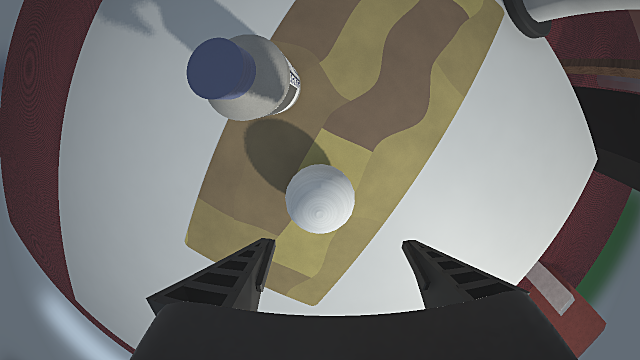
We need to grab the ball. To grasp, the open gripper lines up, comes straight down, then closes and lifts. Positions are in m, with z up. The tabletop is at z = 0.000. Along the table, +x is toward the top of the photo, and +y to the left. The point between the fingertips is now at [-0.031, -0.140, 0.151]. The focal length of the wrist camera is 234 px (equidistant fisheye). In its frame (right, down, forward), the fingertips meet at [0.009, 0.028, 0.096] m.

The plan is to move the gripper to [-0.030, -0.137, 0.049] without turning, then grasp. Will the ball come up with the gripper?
No.

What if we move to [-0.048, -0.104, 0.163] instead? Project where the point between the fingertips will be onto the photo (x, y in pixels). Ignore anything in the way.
[256, 290]

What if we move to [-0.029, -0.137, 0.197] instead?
[340, 334]

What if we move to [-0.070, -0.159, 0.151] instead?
[373, 303]

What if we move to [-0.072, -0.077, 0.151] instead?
[221, 300]

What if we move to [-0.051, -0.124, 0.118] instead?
[307, 241]

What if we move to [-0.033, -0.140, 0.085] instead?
[333, 192]

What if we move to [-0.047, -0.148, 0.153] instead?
[356, 275]

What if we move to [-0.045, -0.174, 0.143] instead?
[406, 255]
